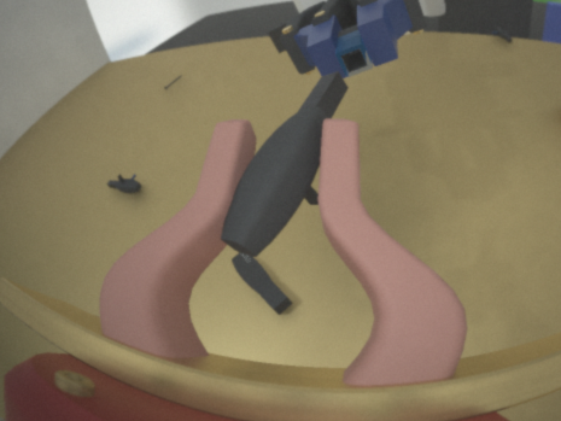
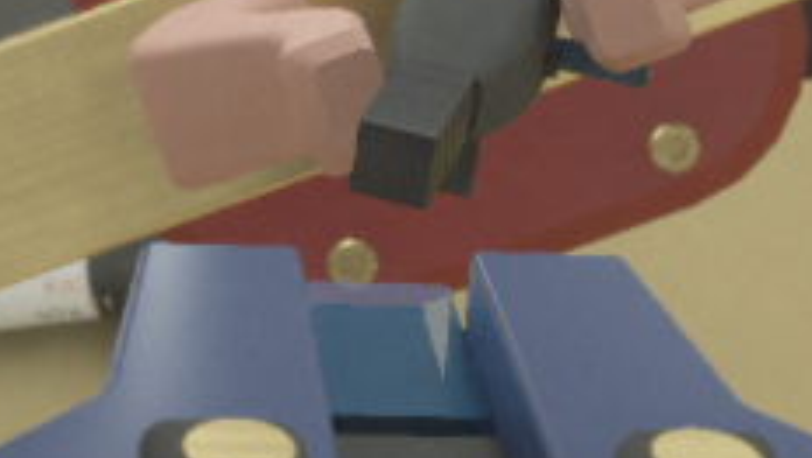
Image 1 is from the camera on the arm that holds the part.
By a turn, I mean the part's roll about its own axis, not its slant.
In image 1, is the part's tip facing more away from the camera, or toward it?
Away
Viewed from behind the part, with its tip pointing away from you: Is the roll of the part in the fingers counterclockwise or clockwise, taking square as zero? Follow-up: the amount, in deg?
30° counterclockwise
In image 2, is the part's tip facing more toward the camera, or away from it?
Toward
